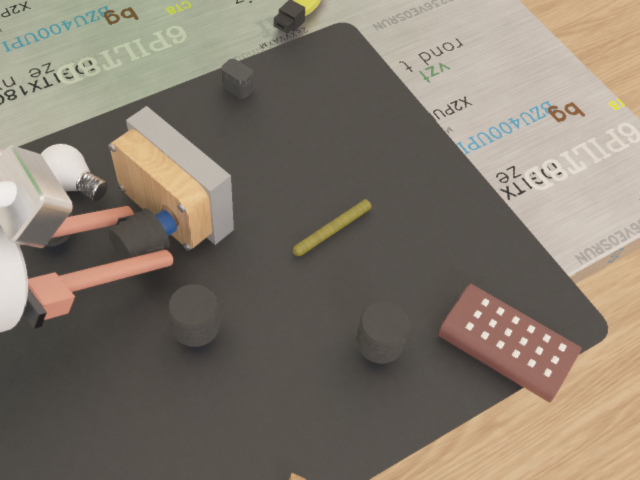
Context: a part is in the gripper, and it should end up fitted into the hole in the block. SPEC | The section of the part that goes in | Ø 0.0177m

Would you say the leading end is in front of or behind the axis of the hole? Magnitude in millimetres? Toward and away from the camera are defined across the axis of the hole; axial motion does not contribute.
2 mm behind

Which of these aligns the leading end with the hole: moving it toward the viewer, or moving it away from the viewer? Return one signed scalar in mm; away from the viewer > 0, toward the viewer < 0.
-2

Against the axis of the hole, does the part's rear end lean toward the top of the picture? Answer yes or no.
yes

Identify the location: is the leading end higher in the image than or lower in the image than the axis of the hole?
lower

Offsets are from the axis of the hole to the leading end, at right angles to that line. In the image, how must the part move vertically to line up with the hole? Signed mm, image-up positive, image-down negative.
+3 mm
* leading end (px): (170, 220)
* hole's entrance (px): (170, 215)
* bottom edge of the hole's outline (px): (177, 225)
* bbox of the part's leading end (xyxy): [163, 210, 177, 230]
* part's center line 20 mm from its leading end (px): (146, 234)
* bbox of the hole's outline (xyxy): [161, 204, 178, 225]
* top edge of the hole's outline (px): (162, 205)
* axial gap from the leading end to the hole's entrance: 2 mm
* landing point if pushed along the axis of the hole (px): (172, 218)
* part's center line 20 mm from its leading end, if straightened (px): (148, 236)
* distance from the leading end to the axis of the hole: 3 mm
